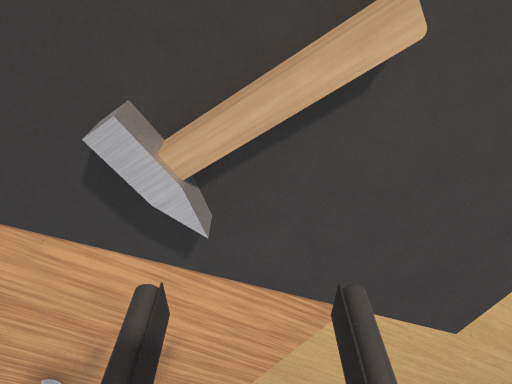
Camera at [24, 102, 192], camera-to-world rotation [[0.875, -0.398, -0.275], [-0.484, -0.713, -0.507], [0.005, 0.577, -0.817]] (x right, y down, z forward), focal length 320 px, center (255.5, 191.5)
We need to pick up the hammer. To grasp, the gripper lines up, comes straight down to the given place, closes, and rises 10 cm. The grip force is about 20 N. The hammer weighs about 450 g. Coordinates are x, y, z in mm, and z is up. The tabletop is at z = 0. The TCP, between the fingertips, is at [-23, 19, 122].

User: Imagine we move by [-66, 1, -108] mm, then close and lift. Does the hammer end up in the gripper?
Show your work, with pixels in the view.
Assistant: Open fingertips: [124, 192] and [211, 193]
Their height above the table: 14 mm
Way in: clear.
The fingers overlap it by 12 mm from their tips.
Width at the pads: 33 mm
Once gripped, the pads press on it about 10° from head-on.
Weight: about 450 g
Center of mass: [164, 162], 24 mm horizontally from the middle of where it's gripped
The pads can hold that.
Answer: Yes

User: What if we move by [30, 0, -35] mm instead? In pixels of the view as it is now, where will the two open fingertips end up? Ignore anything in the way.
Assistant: [244, 204] and [385, 205]

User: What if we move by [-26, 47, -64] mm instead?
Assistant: [89, 143] and [217, 145]

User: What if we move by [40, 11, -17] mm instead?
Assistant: [251, 202] and [422, 203]

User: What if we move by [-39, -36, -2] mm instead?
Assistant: [148, 367] and [280, 367]

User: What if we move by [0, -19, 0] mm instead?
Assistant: [197, 325] and [351, 325]

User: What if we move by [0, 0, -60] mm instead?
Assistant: [193, 197] and [309, 198]

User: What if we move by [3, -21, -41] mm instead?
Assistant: [217, 248] and [338, 249]

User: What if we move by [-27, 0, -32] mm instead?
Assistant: [135, 257] and [265, 258]
